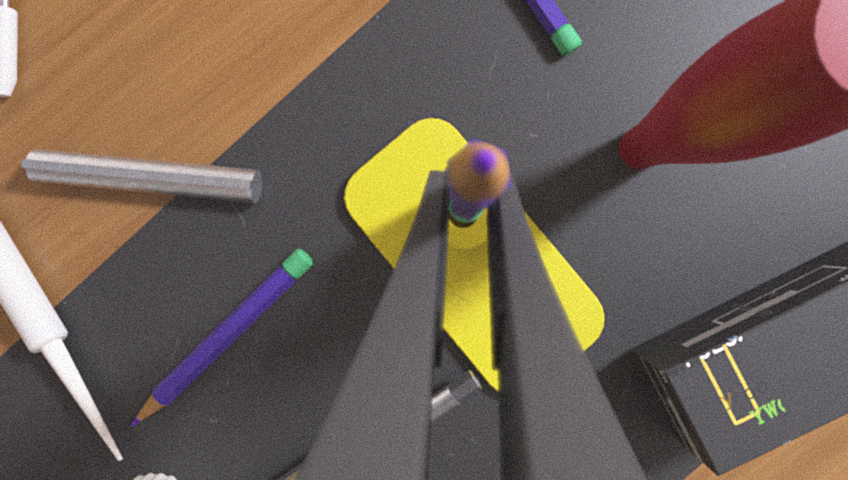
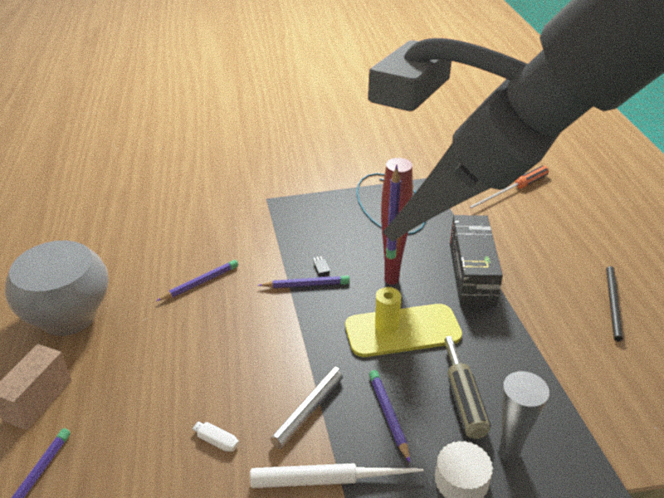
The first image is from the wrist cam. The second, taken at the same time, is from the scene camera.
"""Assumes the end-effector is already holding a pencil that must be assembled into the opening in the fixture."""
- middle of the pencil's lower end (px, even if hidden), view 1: (466, 205)
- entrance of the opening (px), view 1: (463, 212)
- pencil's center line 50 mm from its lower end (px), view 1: (472, 189)
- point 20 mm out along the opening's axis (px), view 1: (464, 210)
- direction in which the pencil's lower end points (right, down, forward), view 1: [0.05, 0.00, 1.00]
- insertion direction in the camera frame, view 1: [0.05, 0.00, 1.00]
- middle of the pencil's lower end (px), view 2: (390, 256)
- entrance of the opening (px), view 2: (388, 295)
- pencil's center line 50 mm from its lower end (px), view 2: (393, 208)
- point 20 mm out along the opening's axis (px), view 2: (389, 278)
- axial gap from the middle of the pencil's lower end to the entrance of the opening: 45 mm
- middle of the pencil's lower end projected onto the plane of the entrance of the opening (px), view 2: (388, 295)
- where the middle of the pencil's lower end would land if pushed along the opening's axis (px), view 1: (463, 212)
